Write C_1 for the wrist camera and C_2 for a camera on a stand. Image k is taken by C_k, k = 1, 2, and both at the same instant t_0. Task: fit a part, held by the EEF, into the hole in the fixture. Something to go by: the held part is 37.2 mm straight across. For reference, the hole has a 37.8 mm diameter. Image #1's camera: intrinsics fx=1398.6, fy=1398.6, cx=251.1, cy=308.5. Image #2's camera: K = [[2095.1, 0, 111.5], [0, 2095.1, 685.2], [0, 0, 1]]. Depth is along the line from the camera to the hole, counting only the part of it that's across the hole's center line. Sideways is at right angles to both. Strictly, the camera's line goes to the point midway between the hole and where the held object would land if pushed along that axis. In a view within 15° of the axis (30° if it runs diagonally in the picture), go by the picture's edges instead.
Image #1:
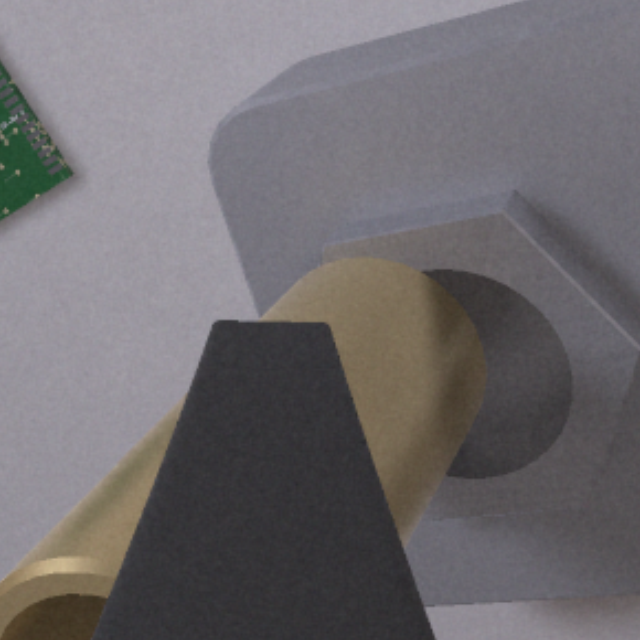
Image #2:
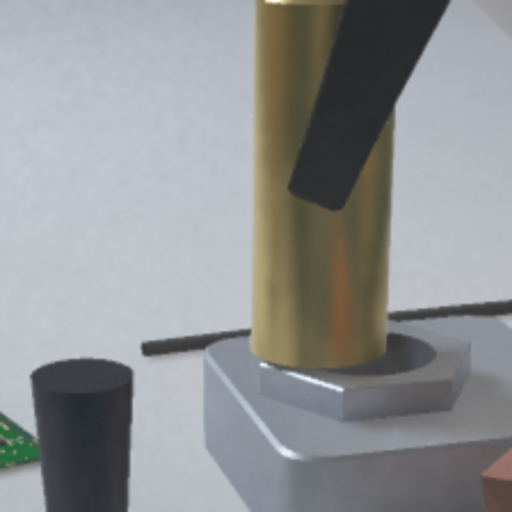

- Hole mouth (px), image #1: (455, 377)
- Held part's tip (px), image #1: (374, 363)
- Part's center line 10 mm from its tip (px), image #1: (356, 388)
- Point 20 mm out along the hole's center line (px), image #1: (421, 436)
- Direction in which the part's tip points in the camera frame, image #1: [0.37, -0.36, 0.85]
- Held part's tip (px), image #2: (318, 348)
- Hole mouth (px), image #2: (366, 352)
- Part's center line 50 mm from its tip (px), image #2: (322, 165)
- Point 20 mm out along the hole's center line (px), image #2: (368, 282)
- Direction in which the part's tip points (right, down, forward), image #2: [0.02, 0.90, 0.43]
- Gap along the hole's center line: 1.0 mm
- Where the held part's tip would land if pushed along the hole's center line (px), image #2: (318, 351)
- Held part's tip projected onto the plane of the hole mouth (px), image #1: (376, 361)

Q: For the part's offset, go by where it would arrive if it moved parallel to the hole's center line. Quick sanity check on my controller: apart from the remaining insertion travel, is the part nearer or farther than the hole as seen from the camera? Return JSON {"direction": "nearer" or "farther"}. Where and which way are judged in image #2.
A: {"direction": "farther"}

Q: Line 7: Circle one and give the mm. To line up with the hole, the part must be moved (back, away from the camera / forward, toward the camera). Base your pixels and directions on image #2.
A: Forward, toward the camera, 0.7 mm

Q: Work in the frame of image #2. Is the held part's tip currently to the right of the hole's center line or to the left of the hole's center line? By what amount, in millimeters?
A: Left, 13.4 mm

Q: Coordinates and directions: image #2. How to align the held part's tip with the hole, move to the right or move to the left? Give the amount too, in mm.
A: Right, 13.4 mm

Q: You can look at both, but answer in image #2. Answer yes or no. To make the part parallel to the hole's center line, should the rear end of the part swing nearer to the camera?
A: Yes

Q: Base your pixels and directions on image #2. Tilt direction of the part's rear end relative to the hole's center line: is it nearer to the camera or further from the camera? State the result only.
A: Further
